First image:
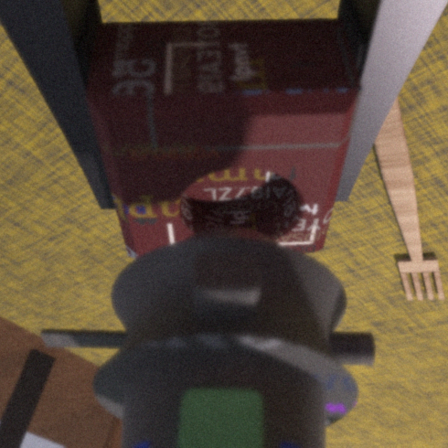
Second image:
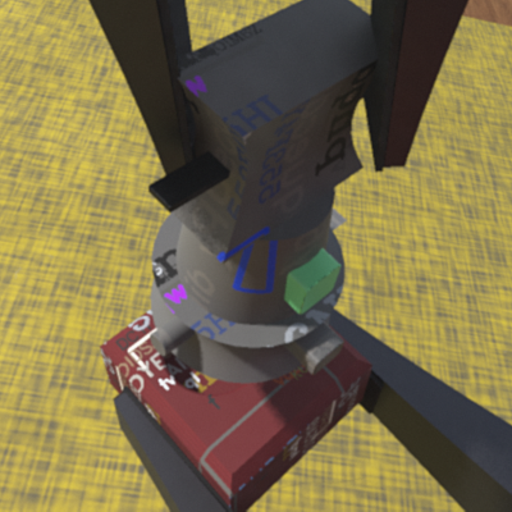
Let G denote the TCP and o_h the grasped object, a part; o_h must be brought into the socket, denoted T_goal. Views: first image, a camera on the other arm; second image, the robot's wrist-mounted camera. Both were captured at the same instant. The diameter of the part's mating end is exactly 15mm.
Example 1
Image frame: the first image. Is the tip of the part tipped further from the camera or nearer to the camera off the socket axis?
further
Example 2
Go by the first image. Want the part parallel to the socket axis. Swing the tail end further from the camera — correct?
yes
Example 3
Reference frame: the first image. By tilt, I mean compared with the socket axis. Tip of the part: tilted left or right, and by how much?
Right by 4.2°
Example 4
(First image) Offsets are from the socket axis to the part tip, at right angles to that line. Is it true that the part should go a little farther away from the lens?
Yes
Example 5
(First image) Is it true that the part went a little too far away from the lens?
No
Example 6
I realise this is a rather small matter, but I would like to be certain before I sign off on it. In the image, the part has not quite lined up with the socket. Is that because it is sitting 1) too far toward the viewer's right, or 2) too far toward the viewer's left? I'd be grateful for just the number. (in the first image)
2
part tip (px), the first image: (230, 264)
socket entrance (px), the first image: (240, 211)
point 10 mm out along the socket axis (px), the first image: (244, 274)
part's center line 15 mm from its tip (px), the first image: (226, 384)
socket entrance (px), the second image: (214, 343)
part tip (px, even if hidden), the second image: (238, 319)
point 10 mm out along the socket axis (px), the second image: (213, 313)
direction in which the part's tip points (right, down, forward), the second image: [-0.16, 0.65, 0.74]
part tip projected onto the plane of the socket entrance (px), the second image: (237, 352)
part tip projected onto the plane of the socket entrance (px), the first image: (226, 195)
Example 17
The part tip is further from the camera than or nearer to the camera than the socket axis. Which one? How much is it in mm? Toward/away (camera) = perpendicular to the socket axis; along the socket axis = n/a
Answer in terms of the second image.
1.7 mm nearer
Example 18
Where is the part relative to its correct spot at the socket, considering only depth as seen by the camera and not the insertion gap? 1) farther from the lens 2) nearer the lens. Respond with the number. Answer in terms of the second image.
2
